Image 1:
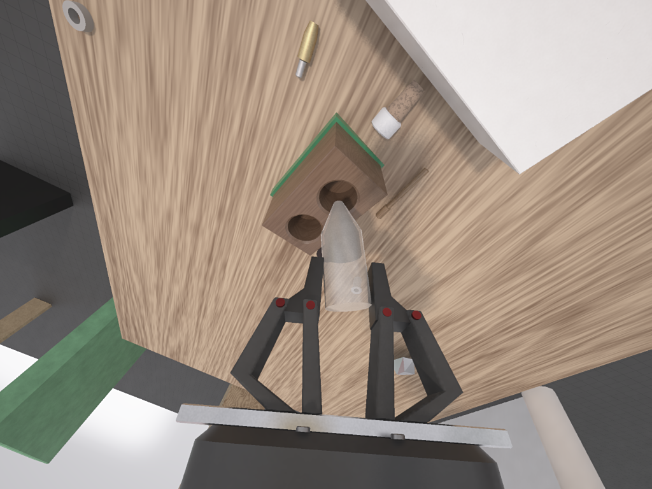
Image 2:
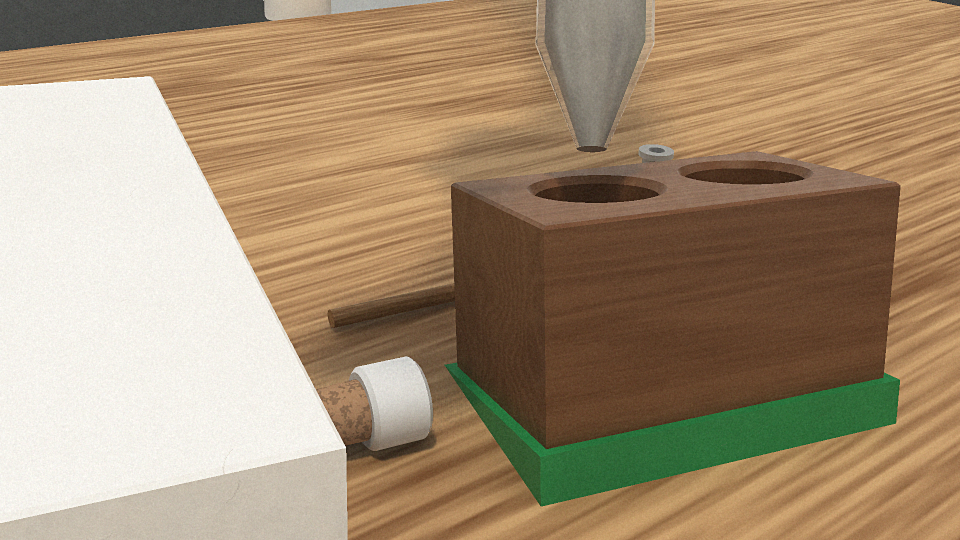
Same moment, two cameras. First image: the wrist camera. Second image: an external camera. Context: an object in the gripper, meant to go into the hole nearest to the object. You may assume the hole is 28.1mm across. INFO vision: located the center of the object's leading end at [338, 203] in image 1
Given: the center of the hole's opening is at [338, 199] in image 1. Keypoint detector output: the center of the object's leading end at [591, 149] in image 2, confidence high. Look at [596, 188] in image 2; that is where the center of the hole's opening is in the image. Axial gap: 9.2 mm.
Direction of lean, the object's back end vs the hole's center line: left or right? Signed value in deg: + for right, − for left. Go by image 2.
1
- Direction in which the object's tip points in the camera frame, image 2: [-0.04, 1.00, -0.09]
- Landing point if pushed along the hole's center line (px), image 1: [338, 196]
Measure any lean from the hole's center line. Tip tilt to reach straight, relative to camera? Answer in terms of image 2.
22° away from the camera.
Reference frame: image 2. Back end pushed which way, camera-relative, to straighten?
Toward the camera.
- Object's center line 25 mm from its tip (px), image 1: [341, 235]
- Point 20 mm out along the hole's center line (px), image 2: [597, 98]
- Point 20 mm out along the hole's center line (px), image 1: [337, 216]
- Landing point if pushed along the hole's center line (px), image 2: [591, 190]
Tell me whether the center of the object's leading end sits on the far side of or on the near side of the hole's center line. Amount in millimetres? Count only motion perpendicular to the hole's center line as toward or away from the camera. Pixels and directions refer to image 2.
2 mm to the near side
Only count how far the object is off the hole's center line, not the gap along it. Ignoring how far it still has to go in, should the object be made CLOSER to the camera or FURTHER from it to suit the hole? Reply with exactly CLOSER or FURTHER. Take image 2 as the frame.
FURTHER
